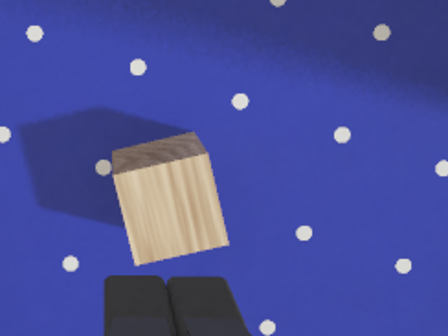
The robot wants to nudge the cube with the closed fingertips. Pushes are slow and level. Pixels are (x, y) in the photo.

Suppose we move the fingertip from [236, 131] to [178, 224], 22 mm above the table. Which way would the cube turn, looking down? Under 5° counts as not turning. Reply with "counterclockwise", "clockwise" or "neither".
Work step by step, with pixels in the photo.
In the photo, it goes mostly down.
The center of mass is at [166, 194]. Projected to the push's height, it's at [167, 198].
The push's line passes right of the center of mass.
Pushing down, right of the center of mass, turns it clockwise.
Answer: clockwise
